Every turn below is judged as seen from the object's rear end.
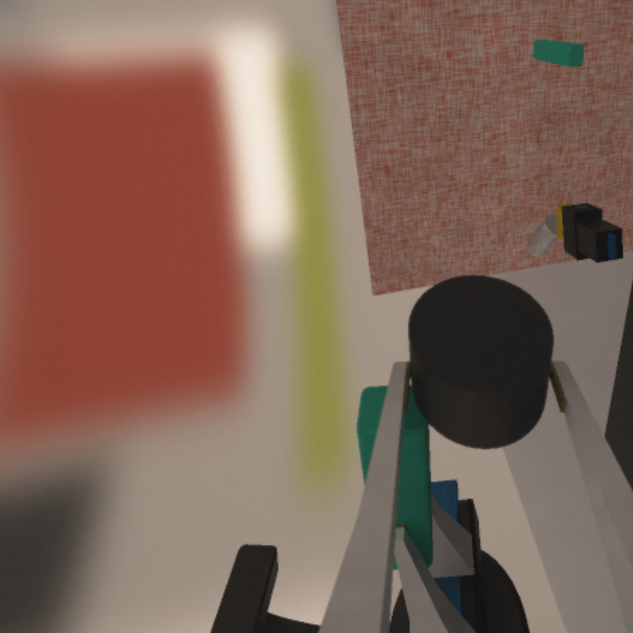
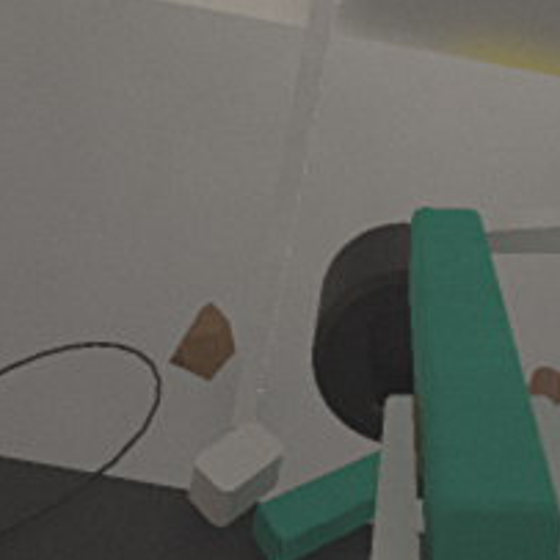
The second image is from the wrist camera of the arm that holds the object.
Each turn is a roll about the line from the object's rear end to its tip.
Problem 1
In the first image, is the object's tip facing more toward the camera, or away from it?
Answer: Toward

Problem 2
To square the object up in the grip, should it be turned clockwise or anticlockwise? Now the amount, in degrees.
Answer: Anticlockwise, 2°
